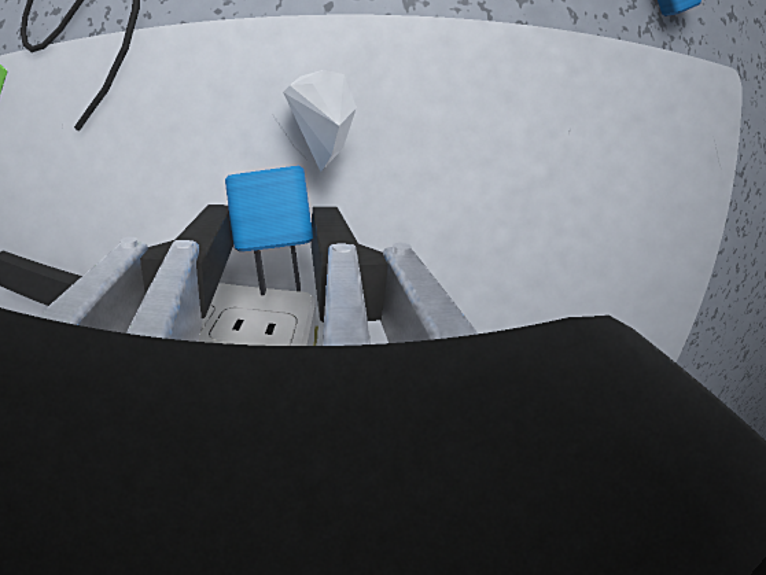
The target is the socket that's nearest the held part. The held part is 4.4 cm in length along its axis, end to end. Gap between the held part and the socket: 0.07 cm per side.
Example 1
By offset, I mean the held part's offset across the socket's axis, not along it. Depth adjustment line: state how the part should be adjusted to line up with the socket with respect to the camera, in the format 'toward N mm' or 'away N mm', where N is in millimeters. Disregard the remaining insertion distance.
away 3.1 mm
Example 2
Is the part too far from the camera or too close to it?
Too close to the camera, by 3.1 mm.
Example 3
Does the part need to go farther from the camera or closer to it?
Farther from the camera, by 3.1 mm.
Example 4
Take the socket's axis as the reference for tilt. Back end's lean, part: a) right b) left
b
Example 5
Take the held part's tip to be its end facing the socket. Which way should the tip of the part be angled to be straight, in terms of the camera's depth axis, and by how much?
Away from the camera, 16°
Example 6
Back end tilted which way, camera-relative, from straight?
Away from the camera.
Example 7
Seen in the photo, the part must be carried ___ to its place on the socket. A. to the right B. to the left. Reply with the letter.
B
